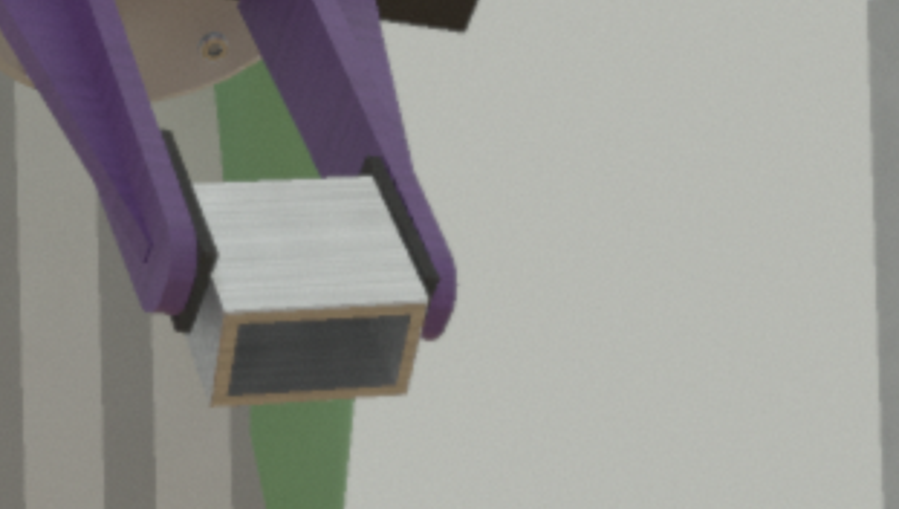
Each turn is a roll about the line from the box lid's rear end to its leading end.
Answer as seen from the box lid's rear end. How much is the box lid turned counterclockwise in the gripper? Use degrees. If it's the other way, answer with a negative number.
-11
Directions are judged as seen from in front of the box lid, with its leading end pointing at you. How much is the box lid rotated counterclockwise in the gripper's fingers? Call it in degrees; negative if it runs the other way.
11
